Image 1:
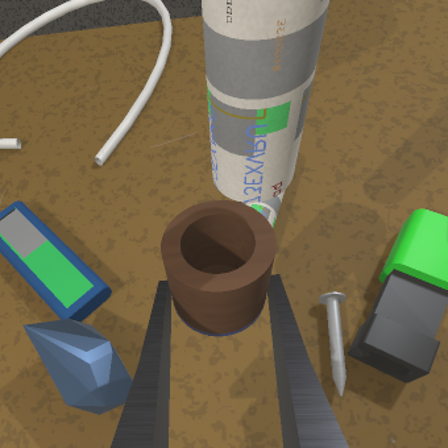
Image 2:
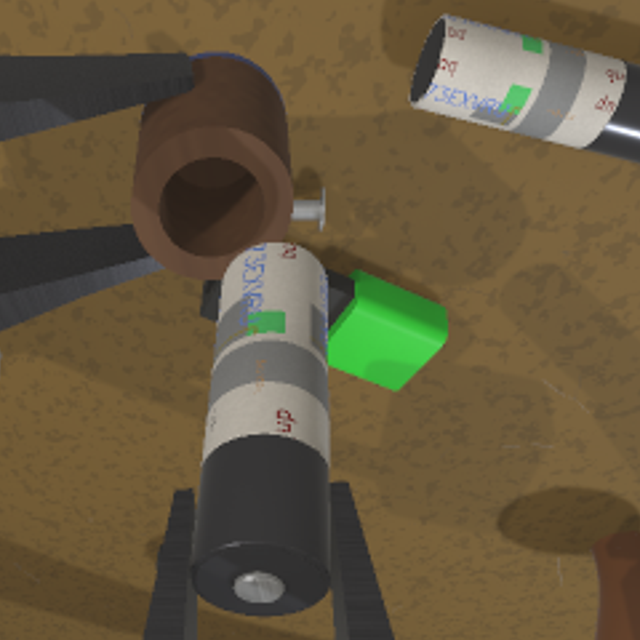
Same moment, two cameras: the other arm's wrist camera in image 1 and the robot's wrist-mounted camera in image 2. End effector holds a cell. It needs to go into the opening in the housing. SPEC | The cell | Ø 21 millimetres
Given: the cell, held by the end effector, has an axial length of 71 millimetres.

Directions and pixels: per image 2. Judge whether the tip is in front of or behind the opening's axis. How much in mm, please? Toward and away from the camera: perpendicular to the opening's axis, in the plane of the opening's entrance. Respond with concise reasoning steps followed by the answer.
Image 2: tip at (274, 288), opening at (211, 210)
Image 1: tip at (252, 172), opening at (217, 242)
Let g be the gap along the axis, d the offset away from image 2's camera, and s the offset to the right in image 2
s ≈ 12.2 mm
In image 2 it looks 14.3 mm out along the axis: 0.53 g + 0.85 d - 0.06 s = 14.3
In image 1 it looks 17.9 mm out along the axis: 0.62 g - 0.03 d + 0.78 s = 17.9
Solving: g = 14.0 mm, d = 9.0 mm
Answer: 9.0 mm behind
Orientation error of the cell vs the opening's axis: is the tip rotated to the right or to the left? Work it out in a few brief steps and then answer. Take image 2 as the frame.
Tip at (274, 288)
50 mm back along its center line: (264, 480)
If it were straight, that would be at (284, 484)
The difference has a component of 20.7 px to the left
At about 6.16 px/mm, that's 20.7 / 6.16 = 3.4 mm
Its back end leans asin(3.4 / 50) = 4° that way, so its tip points to the right
Answer: right
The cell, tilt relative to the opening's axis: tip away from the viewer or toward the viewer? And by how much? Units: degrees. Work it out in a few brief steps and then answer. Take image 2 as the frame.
If it were straight, the cell would be seen about 37° from end-on
It's seen about 36° from end-on
Its back end leans 37 - 36 = 1° toward the viewer, so its tip points away from the viewer
Answer: 1° away
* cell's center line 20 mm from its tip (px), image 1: (257, 101)
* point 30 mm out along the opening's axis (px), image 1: (215, 153)
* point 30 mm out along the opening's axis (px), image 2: (209, 307)
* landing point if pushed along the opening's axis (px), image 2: (271, 246)
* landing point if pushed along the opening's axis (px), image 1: (249, 209)
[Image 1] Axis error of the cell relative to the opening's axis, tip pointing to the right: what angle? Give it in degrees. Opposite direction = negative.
+1
